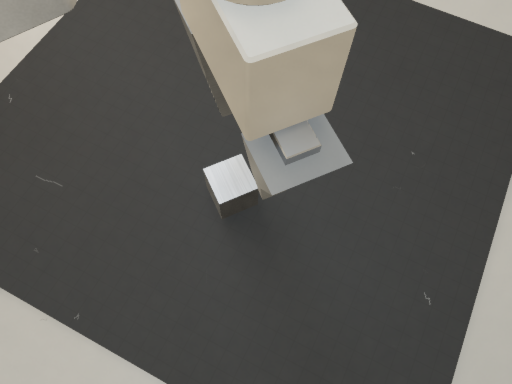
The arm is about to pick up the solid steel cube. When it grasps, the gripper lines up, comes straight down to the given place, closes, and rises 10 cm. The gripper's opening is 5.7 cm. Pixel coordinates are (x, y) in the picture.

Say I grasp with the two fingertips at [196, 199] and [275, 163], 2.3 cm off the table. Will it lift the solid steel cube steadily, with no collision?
Yes
